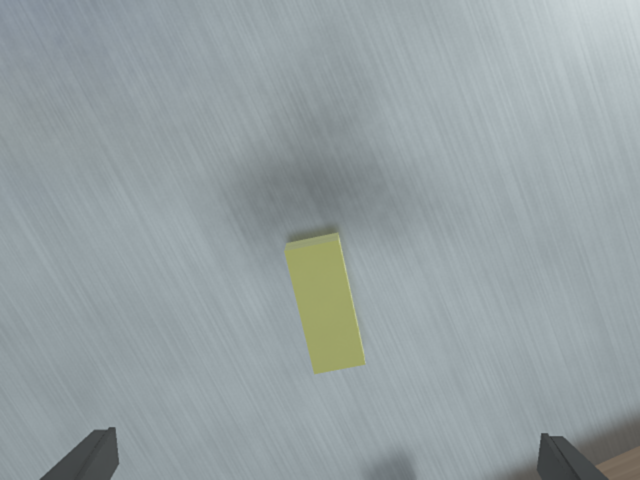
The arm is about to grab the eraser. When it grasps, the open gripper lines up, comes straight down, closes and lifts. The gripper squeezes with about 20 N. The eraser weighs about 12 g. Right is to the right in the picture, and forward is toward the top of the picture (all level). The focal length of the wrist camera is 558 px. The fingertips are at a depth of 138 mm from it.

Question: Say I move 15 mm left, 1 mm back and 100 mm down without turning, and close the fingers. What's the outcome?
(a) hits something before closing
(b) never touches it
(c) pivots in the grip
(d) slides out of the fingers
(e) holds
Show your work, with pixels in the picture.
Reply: Open fingertips: (168, 302) and (415, 304)
Their height above the table: 5 mm
Way in: clear.
The fingers overlap it by 7 mm from their tips.
Width at the pads: 22 mm
Once gripped, the pads press on it head-on.
Weight: about 12 g
Center of mass: (326, 304), 0 mm horizontally from the middle of where it's gripped
The pads can hold that.
Answer: e

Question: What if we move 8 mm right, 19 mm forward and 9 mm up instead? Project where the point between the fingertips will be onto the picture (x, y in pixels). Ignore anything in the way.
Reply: (362, 401)
